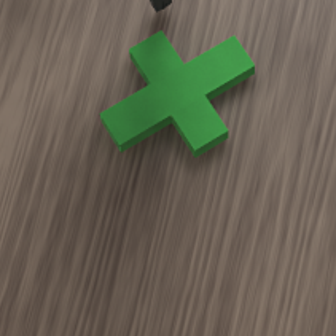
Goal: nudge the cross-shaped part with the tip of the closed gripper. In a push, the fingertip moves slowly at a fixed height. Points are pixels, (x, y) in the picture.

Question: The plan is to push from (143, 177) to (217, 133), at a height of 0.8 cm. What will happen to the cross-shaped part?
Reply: It slides, and turns counterclockwise by about 25° (seen from above).
